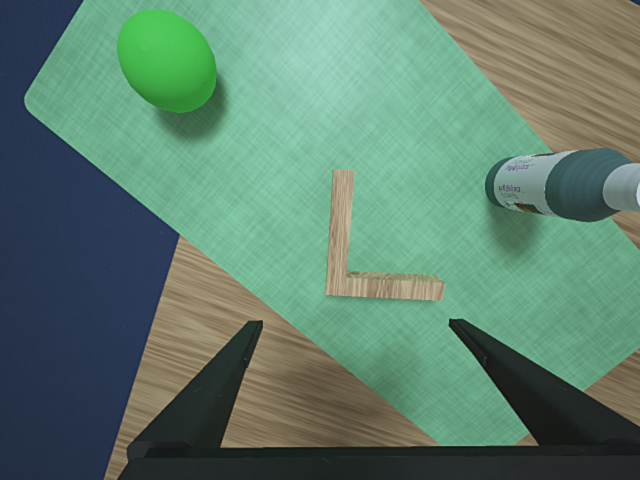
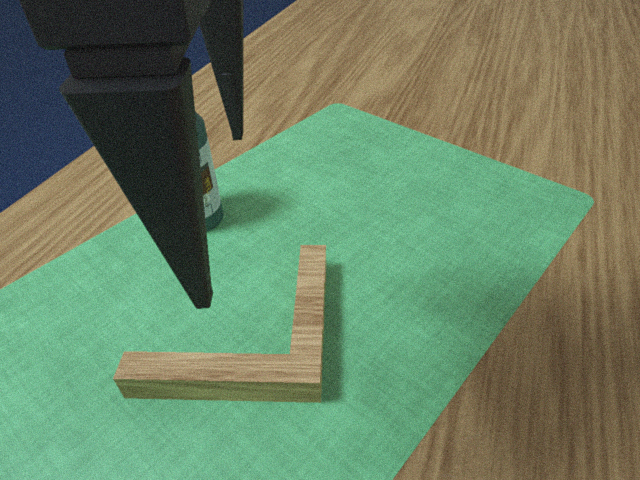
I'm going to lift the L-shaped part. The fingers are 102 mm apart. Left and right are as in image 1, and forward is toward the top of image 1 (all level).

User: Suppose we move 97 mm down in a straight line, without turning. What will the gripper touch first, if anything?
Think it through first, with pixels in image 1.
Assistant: Path of the gripper's tip: (355, 322) to (342, 267)
Height above the table: 144 mm to 47 mm
Nothing is in the way.
Answer: Nothing
